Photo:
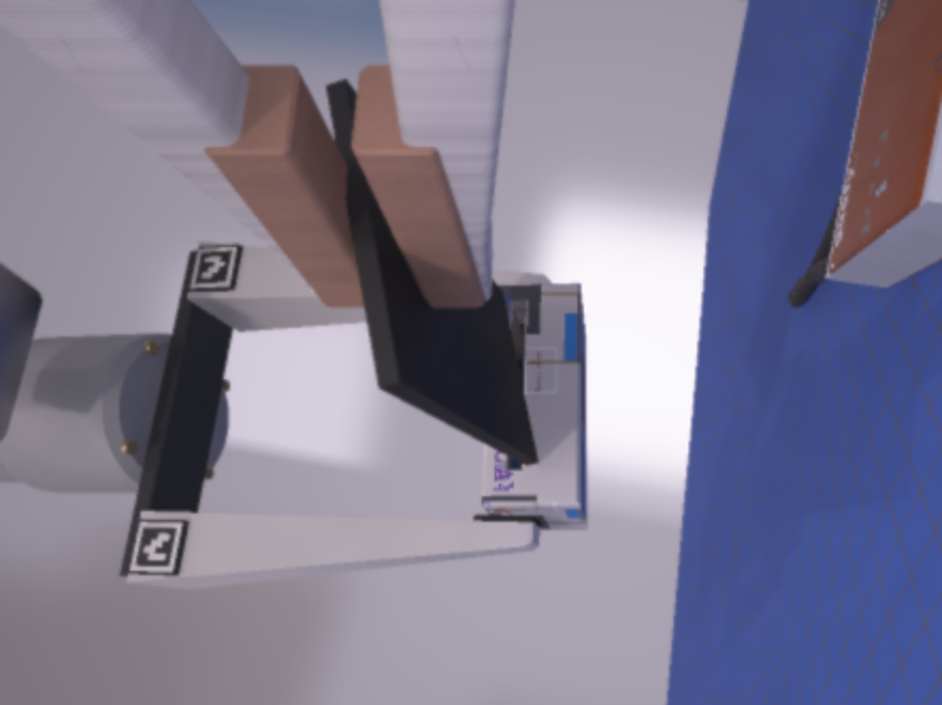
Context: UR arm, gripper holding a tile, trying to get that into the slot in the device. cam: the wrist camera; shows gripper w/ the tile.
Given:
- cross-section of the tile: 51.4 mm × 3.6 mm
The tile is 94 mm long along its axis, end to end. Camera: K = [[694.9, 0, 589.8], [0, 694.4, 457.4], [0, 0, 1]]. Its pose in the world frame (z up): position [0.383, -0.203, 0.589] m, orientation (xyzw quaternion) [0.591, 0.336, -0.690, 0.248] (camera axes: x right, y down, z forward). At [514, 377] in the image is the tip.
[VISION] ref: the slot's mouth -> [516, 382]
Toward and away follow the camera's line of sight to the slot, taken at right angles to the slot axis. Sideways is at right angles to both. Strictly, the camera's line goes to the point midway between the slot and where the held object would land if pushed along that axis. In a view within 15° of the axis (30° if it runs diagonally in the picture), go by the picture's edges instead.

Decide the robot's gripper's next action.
Swing the tile's rear end 8 degrees right and 5 degrees farther from the camera, pivoting on its tip. Turn it 12 degrees clockwise, as seen from its rear end. Then slide it straight in.
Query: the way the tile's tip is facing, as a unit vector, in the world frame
[-0.56, -0.82, -0.09]
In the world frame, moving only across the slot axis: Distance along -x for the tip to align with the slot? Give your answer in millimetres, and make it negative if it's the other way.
-0.1
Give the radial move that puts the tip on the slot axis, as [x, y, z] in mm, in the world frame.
[0.1, -0.1, -0.2]
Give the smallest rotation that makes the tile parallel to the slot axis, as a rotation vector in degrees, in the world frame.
[-4, 2, 8]
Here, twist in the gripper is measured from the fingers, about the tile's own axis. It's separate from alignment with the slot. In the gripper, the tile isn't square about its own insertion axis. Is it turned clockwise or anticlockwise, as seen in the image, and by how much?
anticlockwise, 13°
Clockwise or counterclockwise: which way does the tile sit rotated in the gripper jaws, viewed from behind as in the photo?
Counterclockwise
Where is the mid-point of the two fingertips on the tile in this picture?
[406, 274]
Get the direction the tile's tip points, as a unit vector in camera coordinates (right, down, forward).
[0.15, 0.13, 0.98]
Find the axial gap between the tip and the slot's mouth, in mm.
2.9
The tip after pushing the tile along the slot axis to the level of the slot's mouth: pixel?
[516, 381]
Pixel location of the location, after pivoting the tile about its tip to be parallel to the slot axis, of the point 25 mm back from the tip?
[500, 340]
